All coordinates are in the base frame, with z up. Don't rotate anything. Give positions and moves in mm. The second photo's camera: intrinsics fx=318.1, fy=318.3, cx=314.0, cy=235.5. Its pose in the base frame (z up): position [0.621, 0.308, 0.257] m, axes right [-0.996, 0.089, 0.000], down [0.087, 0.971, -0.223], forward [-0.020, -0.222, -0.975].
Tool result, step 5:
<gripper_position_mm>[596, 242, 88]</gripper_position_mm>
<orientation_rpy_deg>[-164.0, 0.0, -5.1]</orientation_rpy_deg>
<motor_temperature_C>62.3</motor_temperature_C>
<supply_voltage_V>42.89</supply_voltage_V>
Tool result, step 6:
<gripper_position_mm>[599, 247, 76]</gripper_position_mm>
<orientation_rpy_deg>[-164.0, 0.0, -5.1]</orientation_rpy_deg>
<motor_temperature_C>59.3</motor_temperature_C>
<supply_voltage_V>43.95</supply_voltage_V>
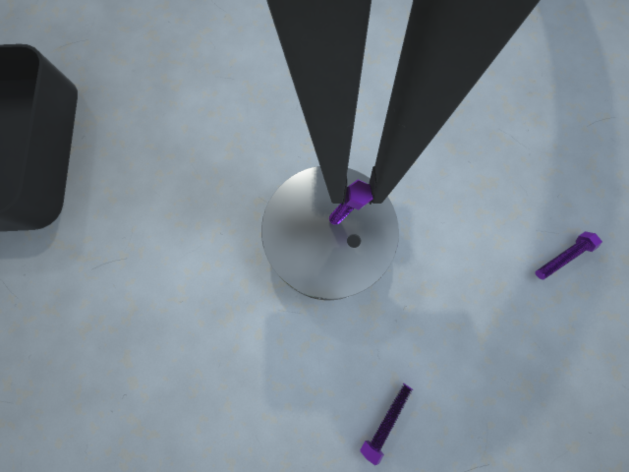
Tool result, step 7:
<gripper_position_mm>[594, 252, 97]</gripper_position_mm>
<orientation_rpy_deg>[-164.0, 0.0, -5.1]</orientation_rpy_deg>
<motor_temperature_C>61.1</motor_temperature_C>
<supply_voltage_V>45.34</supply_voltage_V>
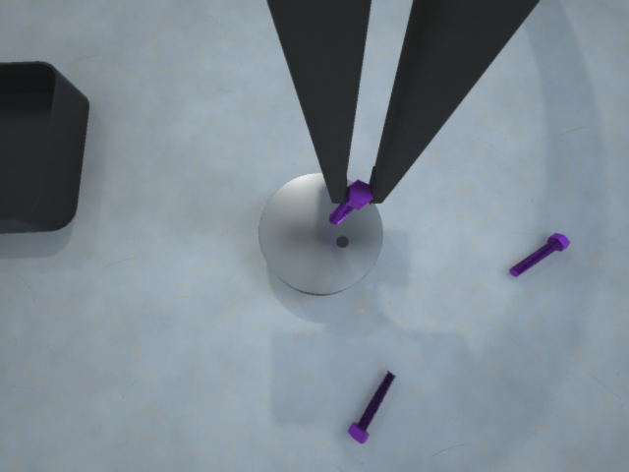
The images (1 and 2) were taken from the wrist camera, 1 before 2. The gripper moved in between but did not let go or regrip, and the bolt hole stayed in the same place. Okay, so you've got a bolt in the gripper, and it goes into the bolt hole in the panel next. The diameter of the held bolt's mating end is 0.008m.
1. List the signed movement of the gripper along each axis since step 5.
[-2, 10, 9]

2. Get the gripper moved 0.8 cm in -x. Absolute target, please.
[586, 252, 97]

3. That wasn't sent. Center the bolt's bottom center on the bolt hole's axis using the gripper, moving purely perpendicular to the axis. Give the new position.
[588, 262, 97]
